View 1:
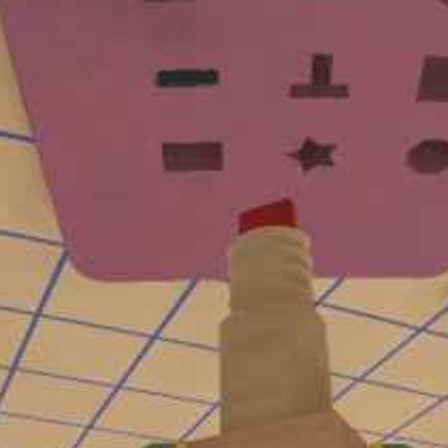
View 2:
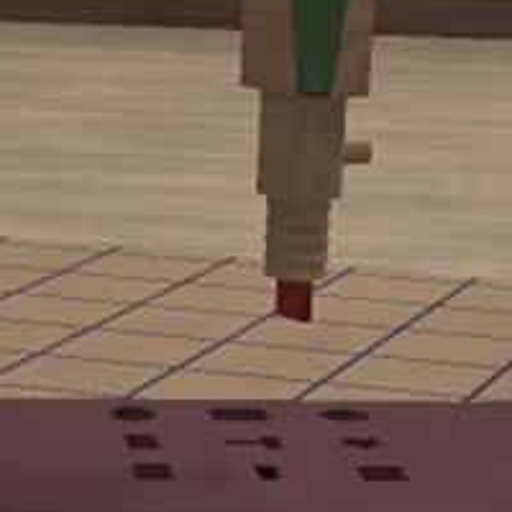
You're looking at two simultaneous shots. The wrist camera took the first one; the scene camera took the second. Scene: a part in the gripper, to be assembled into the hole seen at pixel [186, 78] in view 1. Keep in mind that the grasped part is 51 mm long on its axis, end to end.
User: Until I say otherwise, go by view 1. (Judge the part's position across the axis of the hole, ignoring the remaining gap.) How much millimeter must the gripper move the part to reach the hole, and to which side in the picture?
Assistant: 10 mm to the left

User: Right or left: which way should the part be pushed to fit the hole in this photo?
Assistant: It should be pushed to the left.

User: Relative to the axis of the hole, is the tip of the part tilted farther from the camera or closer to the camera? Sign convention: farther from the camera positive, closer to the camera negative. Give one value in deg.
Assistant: 0

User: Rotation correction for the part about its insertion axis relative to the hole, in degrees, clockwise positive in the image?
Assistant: +27

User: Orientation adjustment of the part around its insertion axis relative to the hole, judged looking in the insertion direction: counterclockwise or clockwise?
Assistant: clockwise

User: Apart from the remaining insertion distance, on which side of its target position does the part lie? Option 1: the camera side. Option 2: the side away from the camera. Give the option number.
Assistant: 2

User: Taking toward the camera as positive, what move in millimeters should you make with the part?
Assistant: 4 mm

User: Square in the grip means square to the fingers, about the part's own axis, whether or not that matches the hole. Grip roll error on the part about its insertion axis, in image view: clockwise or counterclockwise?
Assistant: counterclockwise

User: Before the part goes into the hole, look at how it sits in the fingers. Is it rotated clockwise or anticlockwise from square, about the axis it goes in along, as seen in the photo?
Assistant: It's rotated anticlockwise from square.

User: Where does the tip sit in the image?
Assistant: x=266, y=208

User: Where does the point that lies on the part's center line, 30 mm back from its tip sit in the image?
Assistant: x=277, y=430

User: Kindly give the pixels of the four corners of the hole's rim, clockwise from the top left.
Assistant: x=155, y=72, x=217, y=70, x=218, y=84, x=156, y=86

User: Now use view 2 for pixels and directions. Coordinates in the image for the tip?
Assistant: x=293, y=318

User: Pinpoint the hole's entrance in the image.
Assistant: x=267, y=472

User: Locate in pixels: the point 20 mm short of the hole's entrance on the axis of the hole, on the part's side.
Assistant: x=274, y=331

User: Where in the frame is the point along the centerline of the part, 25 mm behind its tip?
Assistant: x=301, y=138

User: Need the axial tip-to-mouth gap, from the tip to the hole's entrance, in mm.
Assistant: 20 mm

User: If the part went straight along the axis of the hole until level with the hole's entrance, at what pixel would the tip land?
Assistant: x=286, y=455

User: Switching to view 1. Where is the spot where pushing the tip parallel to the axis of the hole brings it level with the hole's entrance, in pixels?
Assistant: x=259, y=97

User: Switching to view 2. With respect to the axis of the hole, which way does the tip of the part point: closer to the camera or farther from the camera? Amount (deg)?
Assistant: 0°
